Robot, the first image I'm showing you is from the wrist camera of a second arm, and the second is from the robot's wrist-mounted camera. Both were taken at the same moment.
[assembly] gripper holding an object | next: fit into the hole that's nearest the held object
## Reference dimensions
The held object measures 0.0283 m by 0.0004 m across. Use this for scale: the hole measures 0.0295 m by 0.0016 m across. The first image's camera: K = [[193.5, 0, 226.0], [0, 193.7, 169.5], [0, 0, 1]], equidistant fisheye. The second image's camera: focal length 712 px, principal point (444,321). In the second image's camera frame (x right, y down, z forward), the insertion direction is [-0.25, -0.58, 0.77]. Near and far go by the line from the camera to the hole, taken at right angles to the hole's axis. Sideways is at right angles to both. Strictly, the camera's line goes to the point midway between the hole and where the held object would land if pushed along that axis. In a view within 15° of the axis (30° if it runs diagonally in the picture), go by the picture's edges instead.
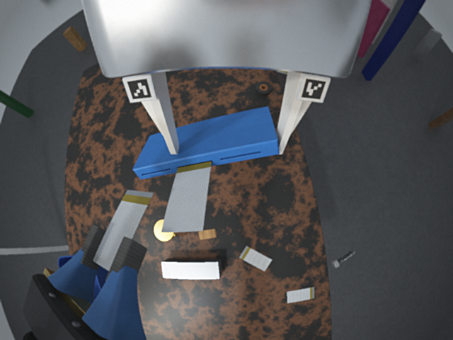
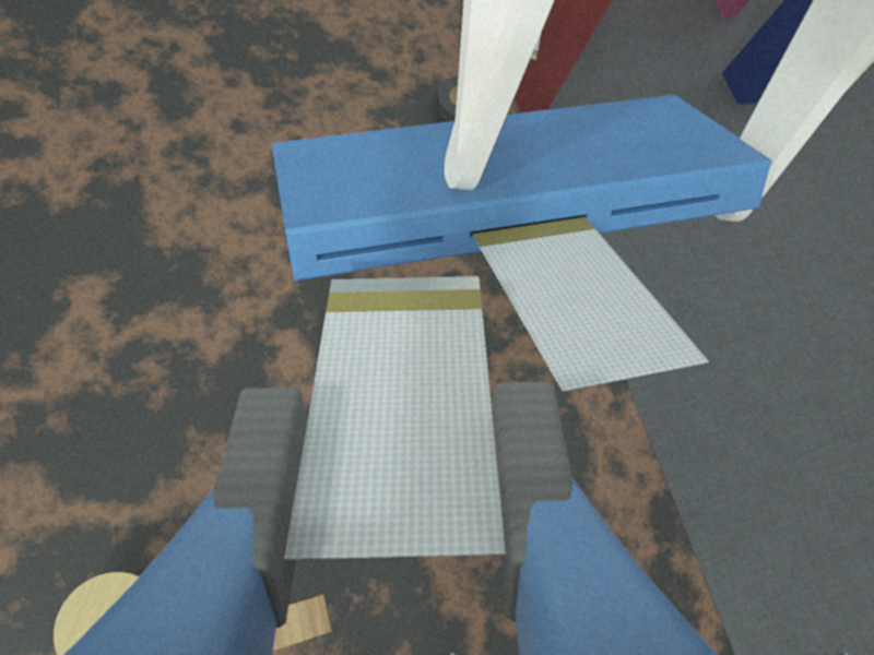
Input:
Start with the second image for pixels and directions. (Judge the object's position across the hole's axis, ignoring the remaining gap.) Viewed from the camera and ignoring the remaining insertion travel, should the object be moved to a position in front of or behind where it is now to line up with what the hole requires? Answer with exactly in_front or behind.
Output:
behind
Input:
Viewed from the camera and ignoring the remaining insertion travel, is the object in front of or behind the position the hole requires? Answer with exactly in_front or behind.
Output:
in_front
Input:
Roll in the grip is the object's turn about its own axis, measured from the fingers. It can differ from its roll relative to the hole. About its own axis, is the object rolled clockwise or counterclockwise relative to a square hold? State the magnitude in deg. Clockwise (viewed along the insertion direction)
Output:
0 degrees
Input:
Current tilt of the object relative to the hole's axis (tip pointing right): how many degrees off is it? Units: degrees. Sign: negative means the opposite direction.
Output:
14
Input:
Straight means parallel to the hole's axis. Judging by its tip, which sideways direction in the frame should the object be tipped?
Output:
Left
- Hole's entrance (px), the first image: (155,172)
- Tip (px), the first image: (139,191)
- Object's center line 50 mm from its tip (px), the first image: (109,254)
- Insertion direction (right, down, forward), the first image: [0.04, -0.72, 0.70]
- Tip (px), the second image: (405,278)
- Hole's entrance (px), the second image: (381,248)
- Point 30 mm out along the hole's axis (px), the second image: (409,325)
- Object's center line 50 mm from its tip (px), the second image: (397,493)
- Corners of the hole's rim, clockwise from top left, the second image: (316,255), (443,236), (444,242), (317,261)
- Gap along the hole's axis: 27.0 mm
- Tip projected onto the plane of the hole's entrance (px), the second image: (380,213)
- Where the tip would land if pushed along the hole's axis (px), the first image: (150,164)
